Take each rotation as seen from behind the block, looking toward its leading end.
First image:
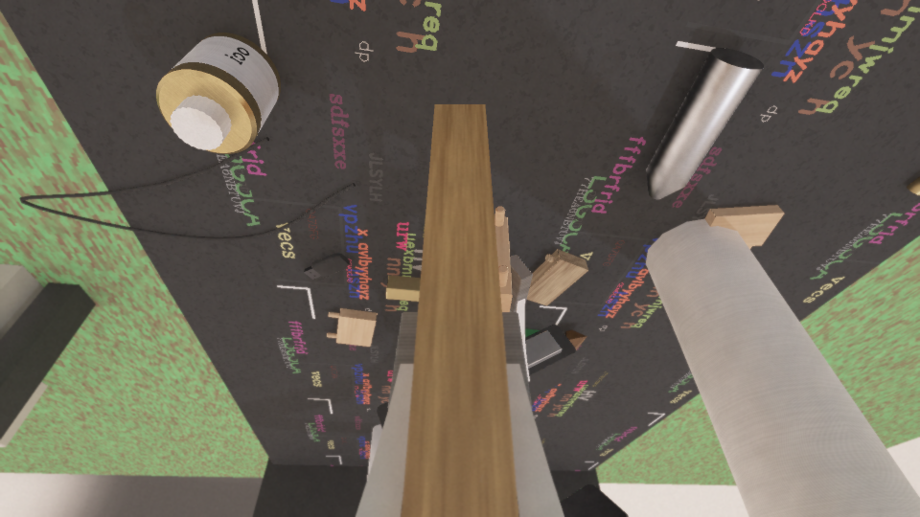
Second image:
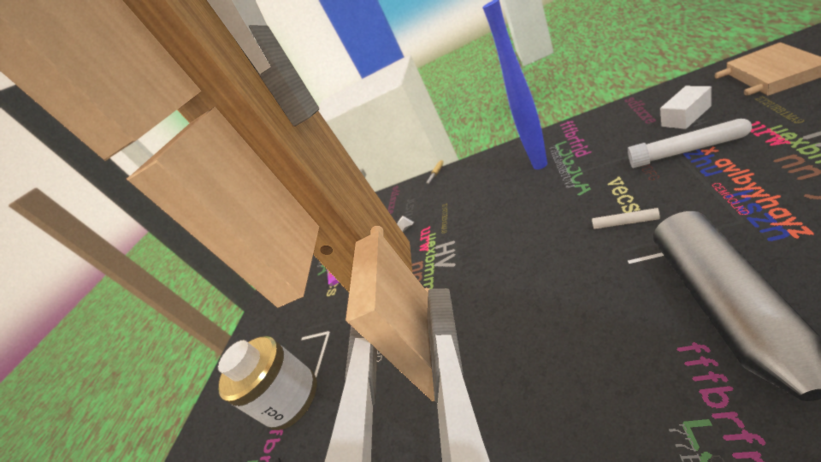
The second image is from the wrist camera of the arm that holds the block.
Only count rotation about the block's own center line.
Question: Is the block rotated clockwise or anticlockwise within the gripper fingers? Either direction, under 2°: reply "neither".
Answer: anticlockwise

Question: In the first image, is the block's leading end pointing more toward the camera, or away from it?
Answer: toward

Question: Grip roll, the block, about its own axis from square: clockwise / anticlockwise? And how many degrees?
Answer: 30° anticlockwise
